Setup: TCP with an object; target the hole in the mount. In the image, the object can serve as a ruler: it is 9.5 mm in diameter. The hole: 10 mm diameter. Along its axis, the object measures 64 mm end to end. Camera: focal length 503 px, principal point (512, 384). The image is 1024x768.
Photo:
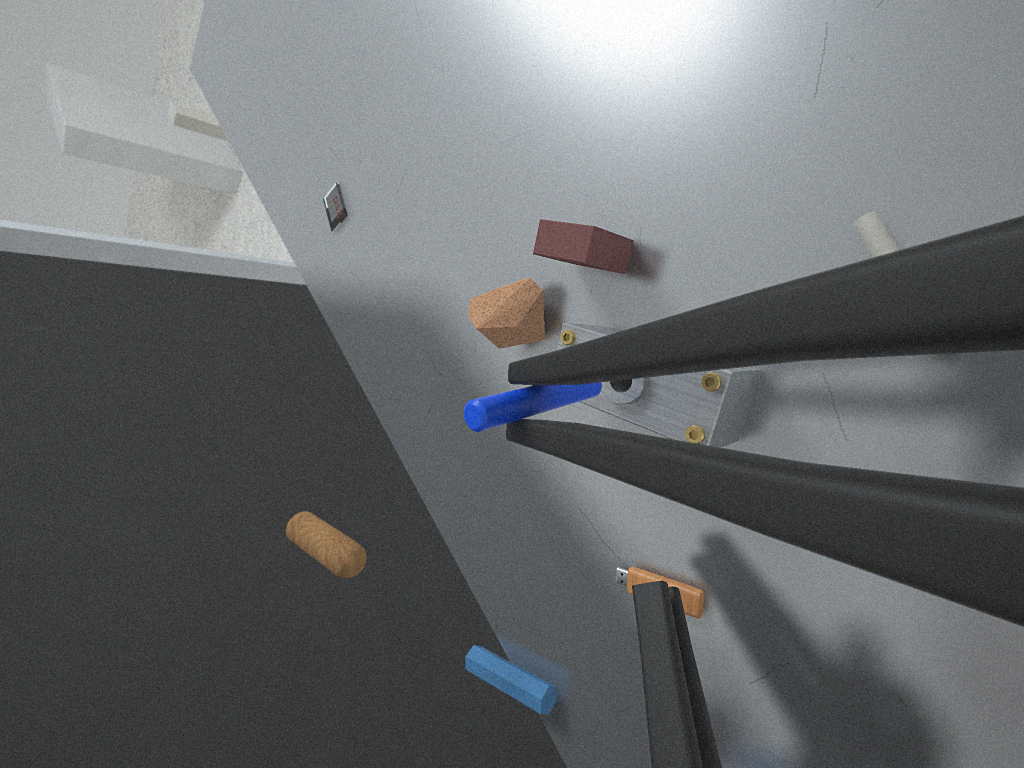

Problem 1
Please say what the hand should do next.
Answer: Swing the object's tail end 6 deg up in the image, pivoting on its leading end. Move the object 0.9 mm up in the image and 4.0 mm closer to the camera. Then push it straight in.
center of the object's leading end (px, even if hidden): (592, 384)
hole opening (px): (620, 380)
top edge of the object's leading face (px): (591, 375)
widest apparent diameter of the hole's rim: 25 px
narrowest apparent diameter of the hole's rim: 22 px
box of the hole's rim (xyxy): [609, 367, 632, 392]
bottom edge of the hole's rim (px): (621, 392)
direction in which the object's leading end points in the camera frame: [0.66, -0.14, 0.74]
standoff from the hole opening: 14.7 mm
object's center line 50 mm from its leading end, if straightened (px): (505, 391)
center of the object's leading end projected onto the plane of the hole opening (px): (612, 383)
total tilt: 6 deg
